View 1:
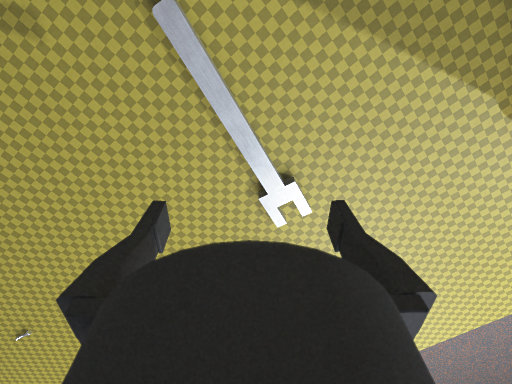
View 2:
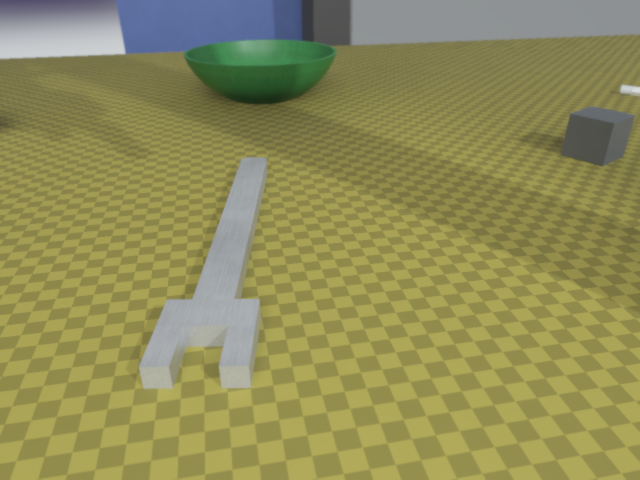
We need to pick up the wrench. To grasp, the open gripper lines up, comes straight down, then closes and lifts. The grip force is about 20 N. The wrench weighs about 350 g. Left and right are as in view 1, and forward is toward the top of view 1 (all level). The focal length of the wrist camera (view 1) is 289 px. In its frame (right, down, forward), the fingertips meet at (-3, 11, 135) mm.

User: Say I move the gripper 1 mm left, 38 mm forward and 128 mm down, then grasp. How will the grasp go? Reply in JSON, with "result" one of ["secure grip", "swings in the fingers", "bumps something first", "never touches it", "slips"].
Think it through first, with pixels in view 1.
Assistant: Open fingertips: (198, 77) and (294, 77)
Their height above the table: 6 mm
Way in: a finger hits the wrench at (195, 81).
Answer: {"result": "bumps something first"}
